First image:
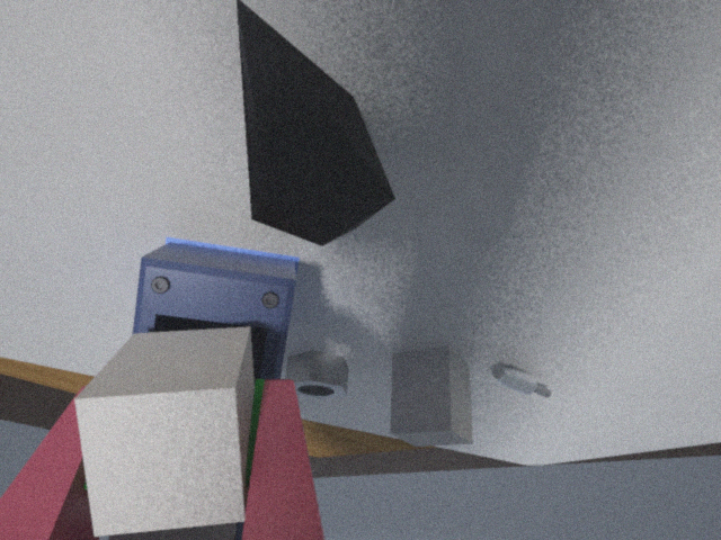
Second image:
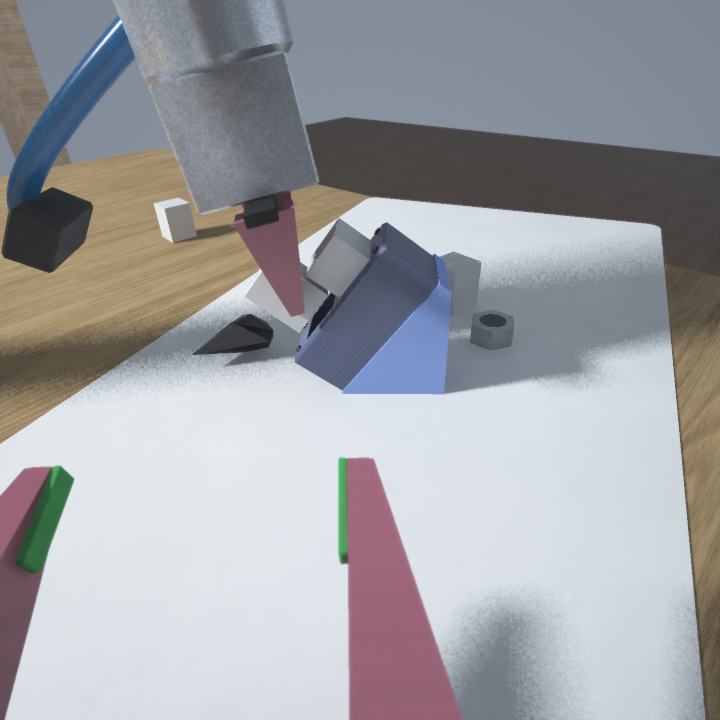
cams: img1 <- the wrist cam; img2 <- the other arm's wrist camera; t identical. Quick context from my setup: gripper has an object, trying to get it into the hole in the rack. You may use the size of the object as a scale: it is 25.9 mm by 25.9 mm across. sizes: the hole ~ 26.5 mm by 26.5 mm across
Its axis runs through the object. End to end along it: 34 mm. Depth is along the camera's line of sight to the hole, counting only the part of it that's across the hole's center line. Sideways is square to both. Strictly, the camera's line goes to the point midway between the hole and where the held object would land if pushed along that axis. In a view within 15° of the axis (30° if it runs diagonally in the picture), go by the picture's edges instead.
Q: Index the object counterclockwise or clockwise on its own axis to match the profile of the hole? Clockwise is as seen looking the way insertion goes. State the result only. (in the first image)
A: clockwise
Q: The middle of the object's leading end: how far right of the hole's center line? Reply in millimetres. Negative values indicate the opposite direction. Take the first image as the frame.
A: -0.8
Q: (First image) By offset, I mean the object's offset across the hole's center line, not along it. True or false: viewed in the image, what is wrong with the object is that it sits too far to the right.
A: False
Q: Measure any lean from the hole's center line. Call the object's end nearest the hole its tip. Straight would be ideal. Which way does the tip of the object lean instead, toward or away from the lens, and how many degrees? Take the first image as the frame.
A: Toward the lens, 2°
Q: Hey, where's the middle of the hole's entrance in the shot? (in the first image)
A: (205, 373)
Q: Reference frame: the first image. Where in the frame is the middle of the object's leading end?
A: (197, 382)
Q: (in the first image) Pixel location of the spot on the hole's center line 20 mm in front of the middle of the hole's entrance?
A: (191, 407)
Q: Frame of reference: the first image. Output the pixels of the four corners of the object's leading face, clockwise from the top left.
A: (134, 333), (250, 326), (257, 428), (146, 437)
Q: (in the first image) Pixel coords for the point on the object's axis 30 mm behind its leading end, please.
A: (169, 450)
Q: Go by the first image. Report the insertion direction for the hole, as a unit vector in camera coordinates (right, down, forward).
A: [-0.13, -0.16, 0.98]
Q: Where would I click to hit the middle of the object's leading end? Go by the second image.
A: (313, 306)
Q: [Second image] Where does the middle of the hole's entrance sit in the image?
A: (322, 311)
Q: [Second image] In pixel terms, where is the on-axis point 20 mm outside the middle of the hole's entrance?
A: (291, 291)
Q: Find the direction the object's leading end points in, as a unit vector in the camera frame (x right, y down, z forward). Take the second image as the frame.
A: [0.79, 0.53, 0.31]
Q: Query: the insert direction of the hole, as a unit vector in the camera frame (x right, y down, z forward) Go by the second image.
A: [0.81, 0.51, 0.29]
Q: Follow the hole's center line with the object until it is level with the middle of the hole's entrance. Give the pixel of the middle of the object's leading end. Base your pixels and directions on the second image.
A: (322, 312)
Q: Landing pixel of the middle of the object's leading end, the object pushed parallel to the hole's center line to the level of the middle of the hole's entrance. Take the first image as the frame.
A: (201, 374)
